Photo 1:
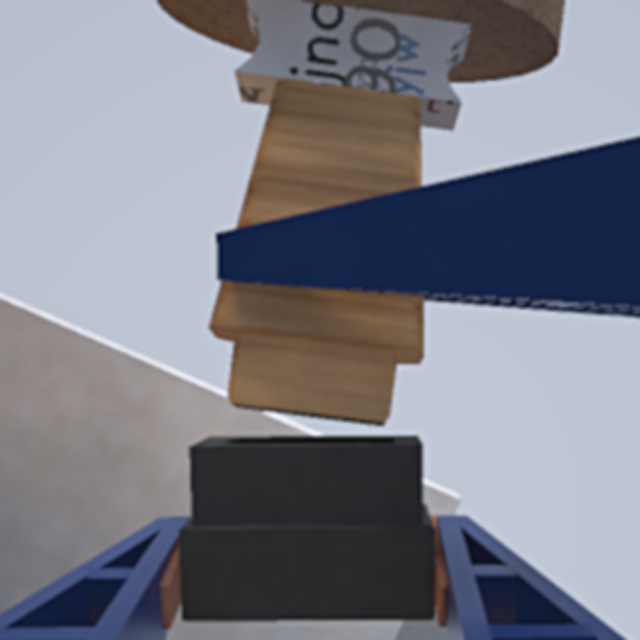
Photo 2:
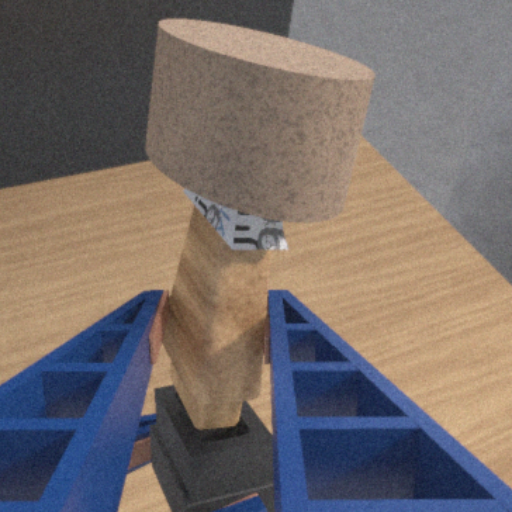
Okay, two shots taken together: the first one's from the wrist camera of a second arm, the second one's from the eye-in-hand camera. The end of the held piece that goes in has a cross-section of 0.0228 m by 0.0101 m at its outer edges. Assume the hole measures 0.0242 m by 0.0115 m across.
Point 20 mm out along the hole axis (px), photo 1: [308, 298]
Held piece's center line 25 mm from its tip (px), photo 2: [218, 302]
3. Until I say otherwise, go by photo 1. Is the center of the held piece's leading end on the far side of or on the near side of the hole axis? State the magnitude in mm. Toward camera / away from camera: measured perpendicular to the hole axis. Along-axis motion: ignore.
Near side, 2 mm
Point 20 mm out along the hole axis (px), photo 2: [208, 333]
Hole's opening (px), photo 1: [310, 440]
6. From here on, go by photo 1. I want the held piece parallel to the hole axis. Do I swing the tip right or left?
Right
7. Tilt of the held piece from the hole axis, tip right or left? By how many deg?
Left, 8°
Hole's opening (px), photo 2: [210, 411]
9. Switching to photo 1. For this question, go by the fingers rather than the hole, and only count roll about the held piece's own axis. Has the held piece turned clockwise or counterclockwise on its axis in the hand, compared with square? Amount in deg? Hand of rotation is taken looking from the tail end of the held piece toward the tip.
Counterclockwise, 22°
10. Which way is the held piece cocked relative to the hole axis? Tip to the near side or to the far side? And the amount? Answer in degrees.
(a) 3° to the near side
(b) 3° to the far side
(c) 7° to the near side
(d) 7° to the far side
c
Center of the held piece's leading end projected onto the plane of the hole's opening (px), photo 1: [309, 441]
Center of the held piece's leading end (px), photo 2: [201, 399]
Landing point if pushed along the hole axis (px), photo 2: [202, 413]
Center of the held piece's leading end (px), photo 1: [308, 415]
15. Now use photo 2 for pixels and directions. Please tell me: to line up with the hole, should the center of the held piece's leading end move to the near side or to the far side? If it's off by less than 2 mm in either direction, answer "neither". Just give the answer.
neither
